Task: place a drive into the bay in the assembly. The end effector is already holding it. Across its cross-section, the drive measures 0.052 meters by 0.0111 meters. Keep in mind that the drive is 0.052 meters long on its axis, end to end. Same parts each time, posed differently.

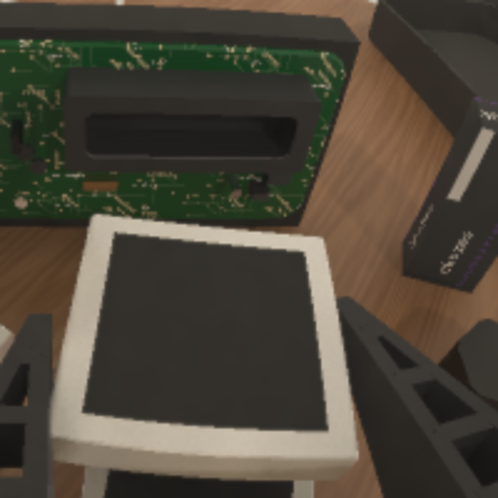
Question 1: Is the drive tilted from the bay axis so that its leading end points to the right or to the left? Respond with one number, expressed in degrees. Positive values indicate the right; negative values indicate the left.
8
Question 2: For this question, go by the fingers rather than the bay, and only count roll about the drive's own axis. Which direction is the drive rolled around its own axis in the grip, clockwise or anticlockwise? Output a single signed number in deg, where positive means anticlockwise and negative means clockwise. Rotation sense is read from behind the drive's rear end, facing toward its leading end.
0
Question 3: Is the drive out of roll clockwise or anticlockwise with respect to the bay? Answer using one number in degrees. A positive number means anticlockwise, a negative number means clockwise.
0
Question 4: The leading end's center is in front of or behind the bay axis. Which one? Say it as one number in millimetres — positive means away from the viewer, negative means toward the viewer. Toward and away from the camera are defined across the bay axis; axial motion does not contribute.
6.5
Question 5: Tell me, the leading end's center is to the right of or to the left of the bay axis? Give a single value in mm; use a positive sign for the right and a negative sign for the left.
-2.0
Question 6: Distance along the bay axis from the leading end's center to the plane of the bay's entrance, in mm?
29.5 mm

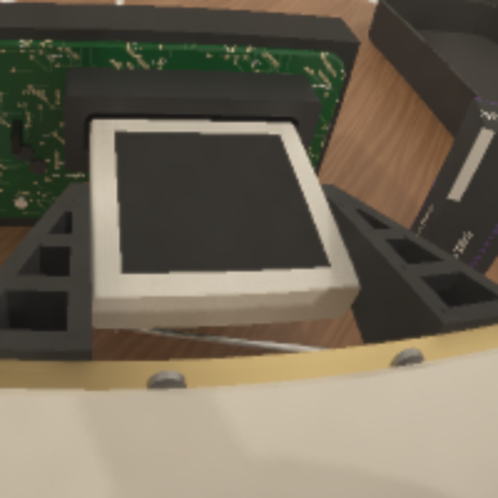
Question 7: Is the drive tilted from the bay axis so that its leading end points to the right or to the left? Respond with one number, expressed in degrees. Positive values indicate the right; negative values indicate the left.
0
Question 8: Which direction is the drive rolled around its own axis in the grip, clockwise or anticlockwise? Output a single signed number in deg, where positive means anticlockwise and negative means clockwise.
0
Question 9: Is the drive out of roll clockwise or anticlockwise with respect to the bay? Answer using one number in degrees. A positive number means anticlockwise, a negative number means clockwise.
0
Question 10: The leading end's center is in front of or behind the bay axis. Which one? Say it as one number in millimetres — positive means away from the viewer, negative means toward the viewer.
0.0
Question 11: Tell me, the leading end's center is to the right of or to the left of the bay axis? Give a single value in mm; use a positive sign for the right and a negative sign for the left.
0.0
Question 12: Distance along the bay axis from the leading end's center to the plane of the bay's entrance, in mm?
0.1 mm

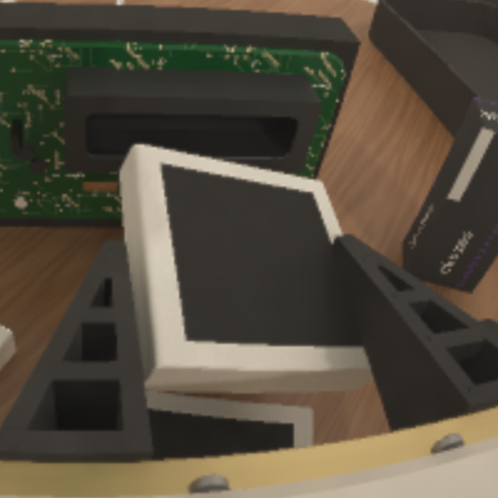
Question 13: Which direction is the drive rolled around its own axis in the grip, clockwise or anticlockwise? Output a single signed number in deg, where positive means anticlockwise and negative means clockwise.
-16
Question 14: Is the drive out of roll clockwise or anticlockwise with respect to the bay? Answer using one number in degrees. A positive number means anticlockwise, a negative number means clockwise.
-16
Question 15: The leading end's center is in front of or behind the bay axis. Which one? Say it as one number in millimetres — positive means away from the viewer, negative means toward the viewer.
4.5
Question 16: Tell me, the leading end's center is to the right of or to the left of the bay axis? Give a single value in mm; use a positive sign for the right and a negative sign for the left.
5.7
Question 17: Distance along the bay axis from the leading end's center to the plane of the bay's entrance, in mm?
12.8 mm

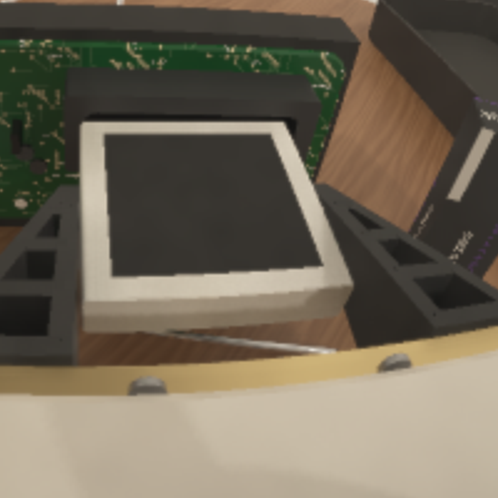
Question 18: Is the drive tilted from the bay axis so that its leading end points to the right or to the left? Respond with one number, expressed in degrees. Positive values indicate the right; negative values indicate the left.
-1
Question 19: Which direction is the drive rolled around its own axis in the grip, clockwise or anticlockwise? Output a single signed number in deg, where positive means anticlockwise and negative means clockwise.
0
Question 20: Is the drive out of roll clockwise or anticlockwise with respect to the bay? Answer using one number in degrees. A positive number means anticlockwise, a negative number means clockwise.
1
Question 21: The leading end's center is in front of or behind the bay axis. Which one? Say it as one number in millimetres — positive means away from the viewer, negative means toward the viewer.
-0.8
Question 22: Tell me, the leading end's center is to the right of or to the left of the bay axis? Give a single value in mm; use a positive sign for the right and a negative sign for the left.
-2.4
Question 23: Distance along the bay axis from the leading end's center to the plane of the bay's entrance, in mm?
0.6 mm

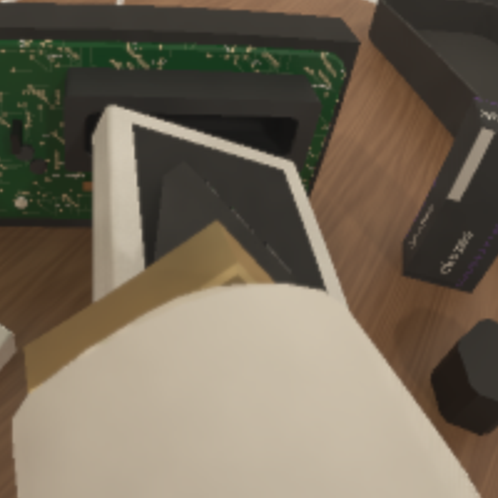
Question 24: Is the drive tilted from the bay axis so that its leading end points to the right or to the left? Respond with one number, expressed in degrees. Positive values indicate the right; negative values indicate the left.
0
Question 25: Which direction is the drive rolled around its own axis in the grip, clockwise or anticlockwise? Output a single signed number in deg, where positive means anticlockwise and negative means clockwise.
31
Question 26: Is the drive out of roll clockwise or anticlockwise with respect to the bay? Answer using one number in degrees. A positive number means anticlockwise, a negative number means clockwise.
-19
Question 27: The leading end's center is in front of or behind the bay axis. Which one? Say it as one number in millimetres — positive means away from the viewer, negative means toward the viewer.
-0.2
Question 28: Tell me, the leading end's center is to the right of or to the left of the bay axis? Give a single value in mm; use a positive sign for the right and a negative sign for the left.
0.5
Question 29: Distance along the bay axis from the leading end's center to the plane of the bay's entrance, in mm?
5.8 mm

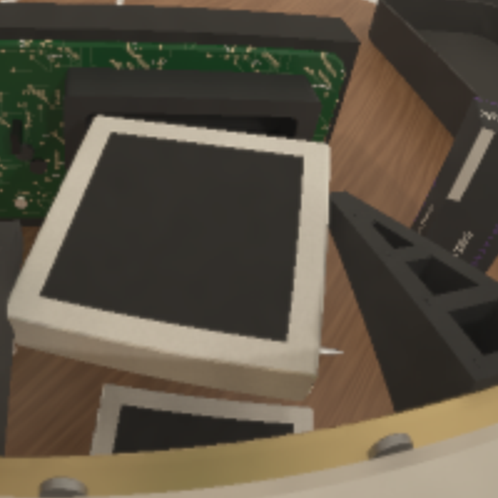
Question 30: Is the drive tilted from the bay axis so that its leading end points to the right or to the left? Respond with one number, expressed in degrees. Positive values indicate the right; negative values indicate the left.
19
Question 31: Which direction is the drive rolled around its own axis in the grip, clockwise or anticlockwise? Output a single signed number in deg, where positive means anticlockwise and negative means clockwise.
1
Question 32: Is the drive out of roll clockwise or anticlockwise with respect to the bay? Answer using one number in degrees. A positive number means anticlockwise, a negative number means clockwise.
7
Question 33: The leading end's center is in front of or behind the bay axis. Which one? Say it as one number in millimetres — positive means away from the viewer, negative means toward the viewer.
-9.8
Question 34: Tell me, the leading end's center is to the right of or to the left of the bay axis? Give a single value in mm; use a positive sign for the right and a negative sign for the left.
3.0
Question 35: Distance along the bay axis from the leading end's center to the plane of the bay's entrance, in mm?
16.5 mm

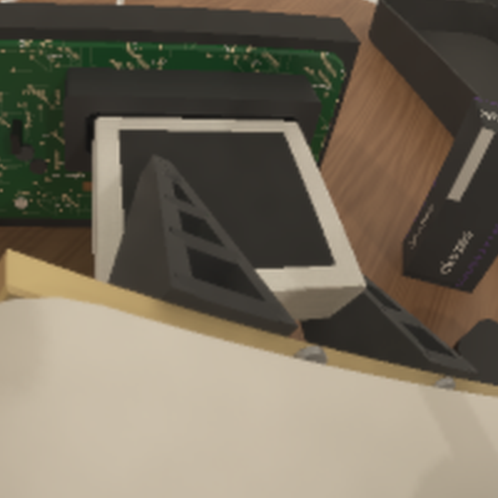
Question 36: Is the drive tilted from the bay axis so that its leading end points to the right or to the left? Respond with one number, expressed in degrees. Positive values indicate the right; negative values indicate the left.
0
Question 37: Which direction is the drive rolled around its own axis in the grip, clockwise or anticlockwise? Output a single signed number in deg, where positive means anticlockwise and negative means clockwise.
28
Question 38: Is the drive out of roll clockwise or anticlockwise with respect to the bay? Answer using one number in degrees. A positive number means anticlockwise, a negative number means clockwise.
0
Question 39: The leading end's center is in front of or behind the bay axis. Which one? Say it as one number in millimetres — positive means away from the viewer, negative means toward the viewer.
-0.3
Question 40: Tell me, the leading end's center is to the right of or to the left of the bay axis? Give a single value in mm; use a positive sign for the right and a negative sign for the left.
1.1
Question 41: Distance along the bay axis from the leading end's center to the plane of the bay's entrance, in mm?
0.2 mm
